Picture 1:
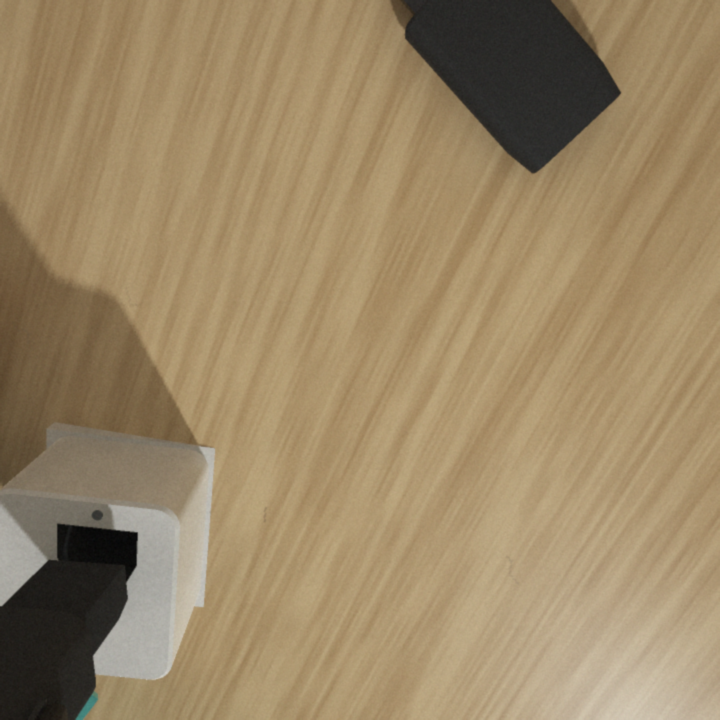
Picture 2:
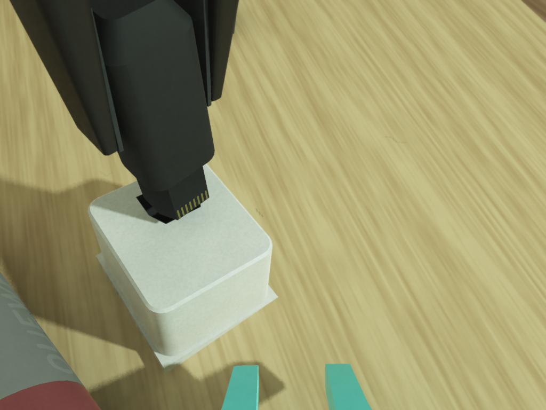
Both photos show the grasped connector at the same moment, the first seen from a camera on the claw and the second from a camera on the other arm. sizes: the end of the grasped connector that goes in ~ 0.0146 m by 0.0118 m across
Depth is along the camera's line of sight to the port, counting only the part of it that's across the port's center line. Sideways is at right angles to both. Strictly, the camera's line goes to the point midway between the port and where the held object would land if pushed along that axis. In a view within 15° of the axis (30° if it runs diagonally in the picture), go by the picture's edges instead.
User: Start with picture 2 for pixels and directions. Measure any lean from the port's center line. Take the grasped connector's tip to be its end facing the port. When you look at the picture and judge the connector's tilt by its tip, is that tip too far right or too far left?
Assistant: The tip is too far right.
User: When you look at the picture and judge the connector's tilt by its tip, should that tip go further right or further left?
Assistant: The tip should go further left.
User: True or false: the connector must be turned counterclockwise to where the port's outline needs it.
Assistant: False
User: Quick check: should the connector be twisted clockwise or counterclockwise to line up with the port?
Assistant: clockwise
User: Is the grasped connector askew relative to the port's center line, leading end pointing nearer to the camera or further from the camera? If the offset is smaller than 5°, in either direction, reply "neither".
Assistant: neither
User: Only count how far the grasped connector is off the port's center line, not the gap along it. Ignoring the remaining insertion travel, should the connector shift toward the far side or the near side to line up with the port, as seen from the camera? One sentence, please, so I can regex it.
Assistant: It should shift toward the far side.
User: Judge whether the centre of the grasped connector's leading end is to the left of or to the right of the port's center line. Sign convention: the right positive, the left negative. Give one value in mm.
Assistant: 2
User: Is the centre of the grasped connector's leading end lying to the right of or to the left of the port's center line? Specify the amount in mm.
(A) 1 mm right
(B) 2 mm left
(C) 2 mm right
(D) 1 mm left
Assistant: C
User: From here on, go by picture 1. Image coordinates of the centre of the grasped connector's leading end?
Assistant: (90, 589)
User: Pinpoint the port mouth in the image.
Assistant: (97, 556)
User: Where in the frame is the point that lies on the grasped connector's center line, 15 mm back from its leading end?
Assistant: (42, 646)
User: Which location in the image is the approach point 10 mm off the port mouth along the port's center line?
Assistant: (74, 589)
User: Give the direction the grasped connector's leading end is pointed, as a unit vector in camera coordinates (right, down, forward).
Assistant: [0.10, -0.27, 0.96]
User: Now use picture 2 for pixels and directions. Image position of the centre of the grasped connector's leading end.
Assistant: (180, 195)
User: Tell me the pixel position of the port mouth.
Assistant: (172, 200)
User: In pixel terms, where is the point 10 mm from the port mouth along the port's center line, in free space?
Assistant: (168, 175)
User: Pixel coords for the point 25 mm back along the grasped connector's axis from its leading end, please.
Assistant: (160, 129)
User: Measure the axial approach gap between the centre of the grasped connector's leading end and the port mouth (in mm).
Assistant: 5
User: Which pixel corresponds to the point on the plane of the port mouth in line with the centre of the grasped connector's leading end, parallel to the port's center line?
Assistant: (181, 207)
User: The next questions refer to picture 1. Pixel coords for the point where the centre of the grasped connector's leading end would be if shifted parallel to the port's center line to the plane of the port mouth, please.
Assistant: (100, 573)
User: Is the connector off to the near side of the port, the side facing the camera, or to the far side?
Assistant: far
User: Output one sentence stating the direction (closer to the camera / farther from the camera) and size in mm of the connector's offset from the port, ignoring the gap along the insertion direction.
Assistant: The connector is 3 mm farther from the camera.
